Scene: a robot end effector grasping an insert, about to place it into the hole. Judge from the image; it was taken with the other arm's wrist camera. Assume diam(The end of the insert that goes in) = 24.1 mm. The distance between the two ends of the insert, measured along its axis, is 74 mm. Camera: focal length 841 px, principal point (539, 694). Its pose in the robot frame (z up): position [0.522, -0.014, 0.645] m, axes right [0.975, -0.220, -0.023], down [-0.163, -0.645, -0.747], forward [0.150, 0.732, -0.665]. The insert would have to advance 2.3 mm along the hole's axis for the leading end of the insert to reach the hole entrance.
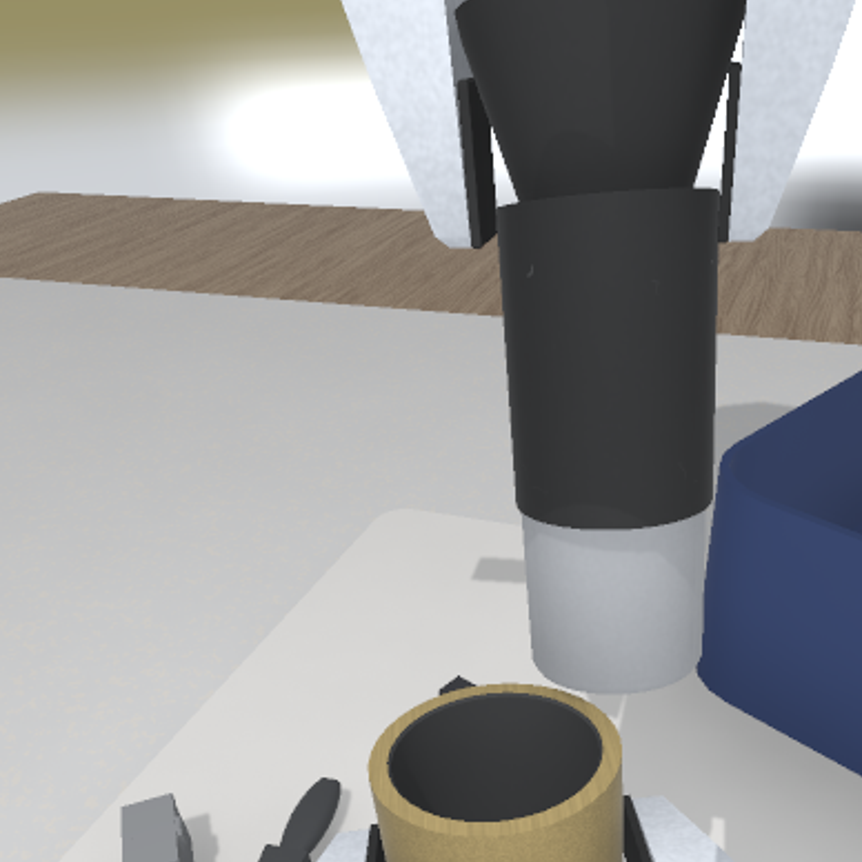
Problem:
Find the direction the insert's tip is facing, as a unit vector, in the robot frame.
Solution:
[-0.01, -0.25, -0.97]
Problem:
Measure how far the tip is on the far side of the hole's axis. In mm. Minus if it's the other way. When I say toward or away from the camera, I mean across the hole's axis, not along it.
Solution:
+17.8
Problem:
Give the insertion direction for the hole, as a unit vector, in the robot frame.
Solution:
[0.00, -0.16, -0.99]
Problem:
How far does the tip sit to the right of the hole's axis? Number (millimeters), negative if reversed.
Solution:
+17.0
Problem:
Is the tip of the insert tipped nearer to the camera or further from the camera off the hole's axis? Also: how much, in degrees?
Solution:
nearer, 5 deg
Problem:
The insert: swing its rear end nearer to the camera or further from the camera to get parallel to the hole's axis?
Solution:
nearer
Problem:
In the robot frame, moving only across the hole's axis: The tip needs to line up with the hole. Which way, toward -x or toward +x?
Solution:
-x
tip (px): (616, 657)
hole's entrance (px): (495, 750)
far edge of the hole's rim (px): (498, 694)
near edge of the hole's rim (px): (491, 819)
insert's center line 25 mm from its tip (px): (612, 483)
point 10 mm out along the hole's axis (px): (488, 683)
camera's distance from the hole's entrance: 10.8 cm
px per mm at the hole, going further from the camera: 4.7
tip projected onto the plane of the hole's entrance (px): (616, 671)
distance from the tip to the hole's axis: 24.6 mm
